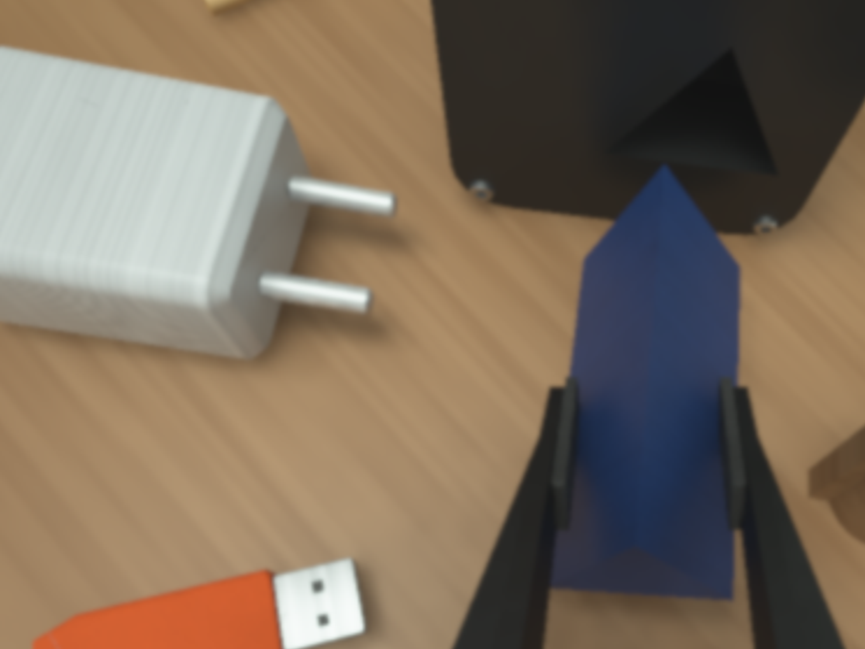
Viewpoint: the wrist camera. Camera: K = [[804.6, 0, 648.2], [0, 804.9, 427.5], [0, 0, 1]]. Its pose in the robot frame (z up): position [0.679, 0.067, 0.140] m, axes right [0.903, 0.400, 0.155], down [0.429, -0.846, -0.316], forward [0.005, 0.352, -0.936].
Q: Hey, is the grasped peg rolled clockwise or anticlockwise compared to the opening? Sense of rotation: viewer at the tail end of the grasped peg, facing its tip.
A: anticlockwise
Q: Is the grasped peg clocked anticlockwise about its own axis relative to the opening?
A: yes
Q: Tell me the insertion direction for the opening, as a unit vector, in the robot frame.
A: [-0.37, 0.93, 0.00]
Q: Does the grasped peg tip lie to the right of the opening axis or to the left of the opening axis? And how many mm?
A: left, 6.6 mm
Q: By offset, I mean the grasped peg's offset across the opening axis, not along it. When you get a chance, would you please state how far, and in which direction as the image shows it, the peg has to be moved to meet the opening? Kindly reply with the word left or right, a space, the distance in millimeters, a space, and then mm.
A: right 6.6 mm
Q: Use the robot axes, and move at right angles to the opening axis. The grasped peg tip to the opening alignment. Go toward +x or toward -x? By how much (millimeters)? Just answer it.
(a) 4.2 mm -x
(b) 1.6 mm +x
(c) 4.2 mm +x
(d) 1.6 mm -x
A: c
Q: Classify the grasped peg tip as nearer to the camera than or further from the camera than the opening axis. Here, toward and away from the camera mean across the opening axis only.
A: further
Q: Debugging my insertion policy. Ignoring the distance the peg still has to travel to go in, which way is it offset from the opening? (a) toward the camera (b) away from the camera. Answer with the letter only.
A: b
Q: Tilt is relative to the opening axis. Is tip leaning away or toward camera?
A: away
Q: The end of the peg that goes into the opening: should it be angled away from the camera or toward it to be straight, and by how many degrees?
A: Toward the camera, 6°
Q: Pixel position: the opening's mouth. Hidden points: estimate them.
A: (704, 130)
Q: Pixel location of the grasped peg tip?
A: (662, 233)
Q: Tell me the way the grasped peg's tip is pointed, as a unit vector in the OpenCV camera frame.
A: [0.07, -0.90, 0.43]
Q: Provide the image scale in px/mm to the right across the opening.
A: 6.0
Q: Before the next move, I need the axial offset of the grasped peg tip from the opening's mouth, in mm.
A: 12.7 mm
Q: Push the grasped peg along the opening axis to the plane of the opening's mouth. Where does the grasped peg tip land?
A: (664, 173)
